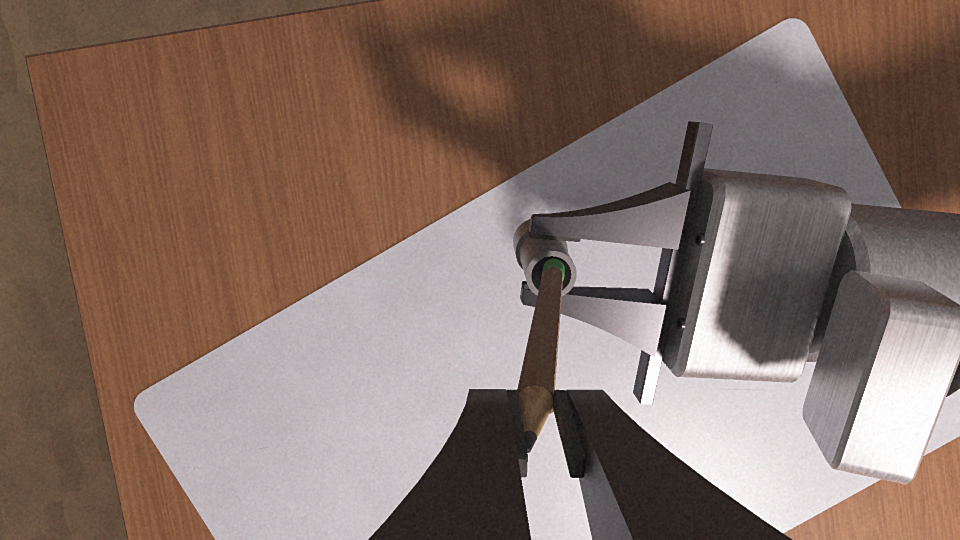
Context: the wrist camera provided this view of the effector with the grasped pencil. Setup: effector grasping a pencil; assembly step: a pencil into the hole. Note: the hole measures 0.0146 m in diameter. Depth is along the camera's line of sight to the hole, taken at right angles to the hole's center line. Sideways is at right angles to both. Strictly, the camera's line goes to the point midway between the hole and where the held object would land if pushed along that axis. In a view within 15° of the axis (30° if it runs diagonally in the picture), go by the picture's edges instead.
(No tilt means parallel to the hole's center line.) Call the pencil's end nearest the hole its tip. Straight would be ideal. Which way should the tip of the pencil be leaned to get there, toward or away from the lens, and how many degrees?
Toward the lens, 8.2°

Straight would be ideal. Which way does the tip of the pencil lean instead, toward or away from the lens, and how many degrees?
Away from the lens, 8.2°

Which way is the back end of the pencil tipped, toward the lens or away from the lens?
Toward the lens

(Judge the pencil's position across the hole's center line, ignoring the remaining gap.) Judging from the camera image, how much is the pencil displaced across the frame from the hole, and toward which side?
1.8 mm toward the right

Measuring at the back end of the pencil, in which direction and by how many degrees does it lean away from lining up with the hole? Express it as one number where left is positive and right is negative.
+7.0°

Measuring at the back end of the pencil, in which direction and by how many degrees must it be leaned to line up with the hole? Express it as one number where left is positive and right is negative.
-7.0°

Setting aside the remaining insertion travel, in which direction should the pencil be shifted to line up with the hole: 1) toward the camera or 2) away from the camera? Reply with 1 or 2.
2
